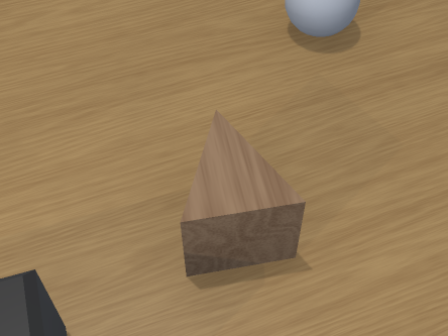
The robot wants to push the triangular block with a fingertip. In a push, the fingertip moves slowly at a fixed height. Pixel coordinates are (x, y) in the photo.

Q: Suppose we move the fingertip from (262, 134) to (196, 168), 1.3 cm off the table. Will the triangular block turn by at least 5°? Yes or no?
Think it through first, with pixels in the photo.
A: In the photo, it goes mostly left.
The center of mass is at (233, 204). Projected to the push's height, it's at (233, 212).
The push's line passes above the center of mass.
Pushing left, above the center of mass, turns it counterclockwise.
Answer: Yes
